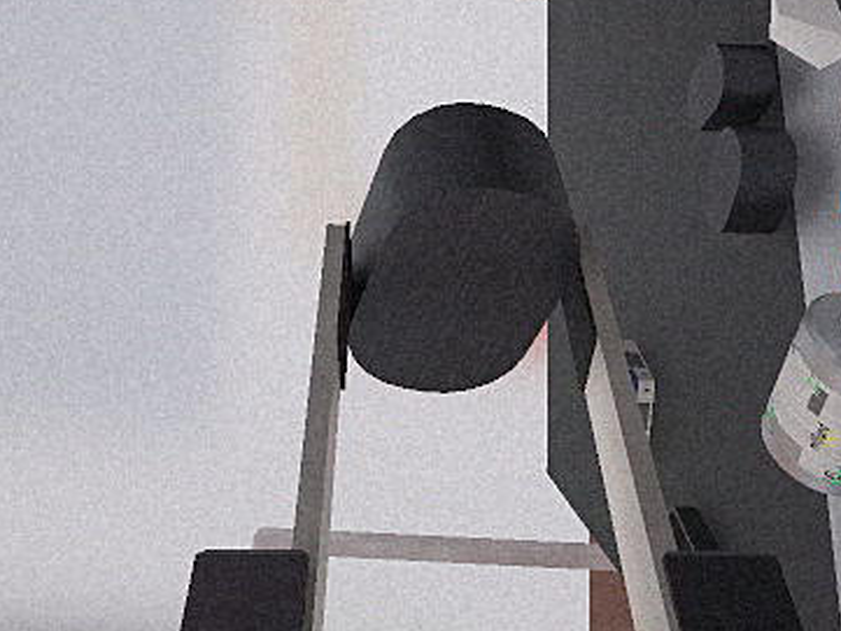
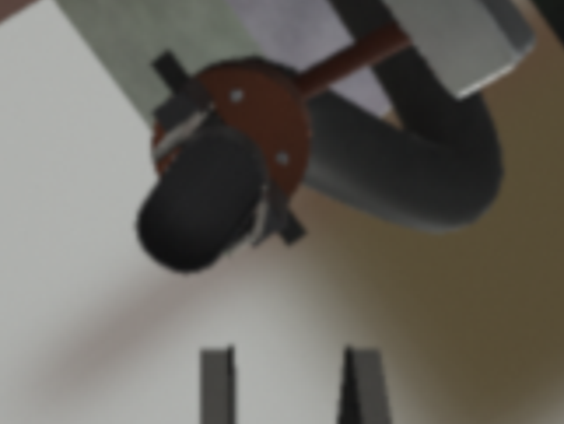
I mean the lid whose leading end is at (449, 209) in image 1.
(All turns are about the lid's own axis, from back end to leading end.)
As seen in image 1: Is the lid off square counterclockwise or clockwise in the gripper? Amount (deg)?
clockwise, 17.3 deg
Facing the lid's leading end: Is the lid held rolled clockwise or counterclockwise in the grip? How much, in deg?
counterclockwise, 17.3 deg
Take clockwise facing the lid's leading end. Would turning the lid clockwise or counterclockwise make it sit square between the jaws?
clockwise
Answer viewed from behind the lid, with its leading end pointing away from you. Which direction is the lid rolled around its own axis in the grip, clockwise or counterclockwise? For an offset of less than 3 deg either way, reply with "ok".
clockwise
